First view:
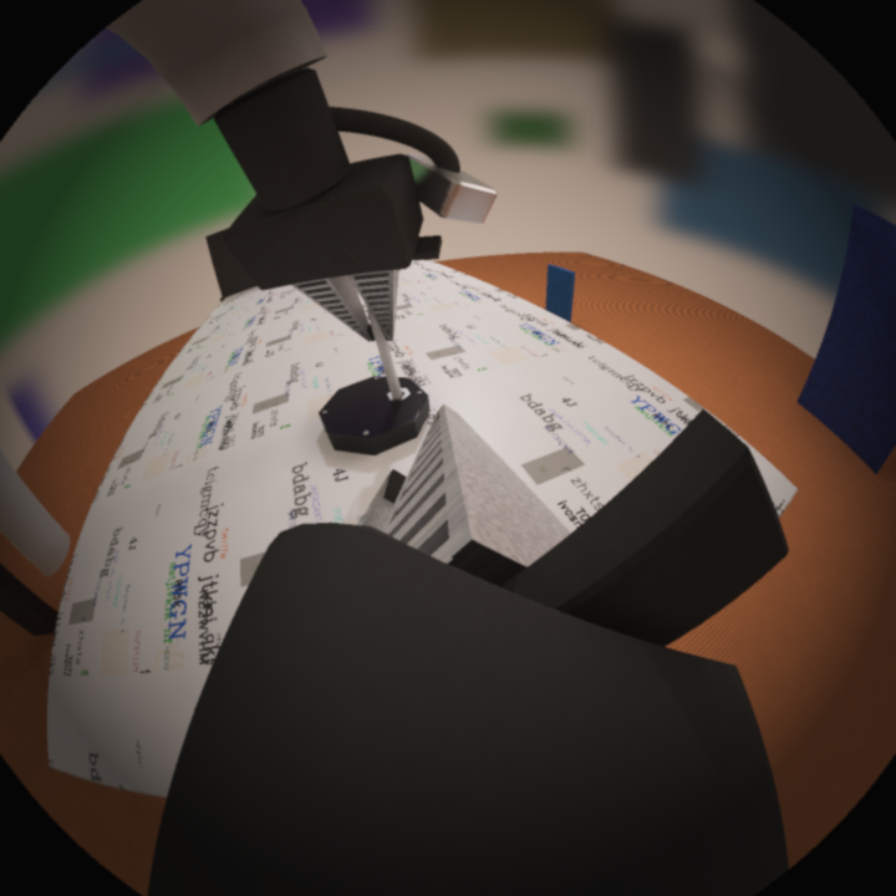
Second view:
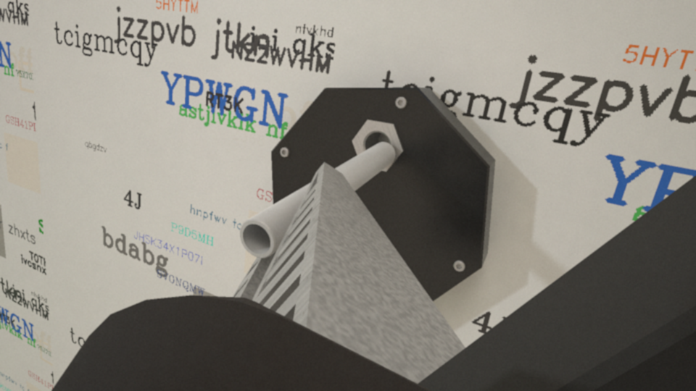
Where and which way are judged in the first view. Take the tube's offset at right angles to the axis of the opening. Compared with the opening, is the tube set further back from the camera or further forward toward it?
Further forward
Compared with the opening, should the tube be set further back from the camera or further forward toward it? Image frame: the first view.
Further back
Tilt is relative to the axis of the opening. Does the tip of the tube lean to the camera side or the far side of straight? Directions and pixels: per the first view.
It leans to the far side, by 3°.
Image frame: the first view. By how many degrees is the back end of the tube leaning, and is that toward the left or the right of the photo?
5°, toward the left.
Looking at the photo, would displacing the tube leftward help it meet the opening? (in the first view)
No
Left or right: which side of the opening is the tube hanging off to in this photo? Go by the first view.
left
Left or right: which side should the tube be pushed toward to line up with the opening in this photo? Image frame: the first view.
right
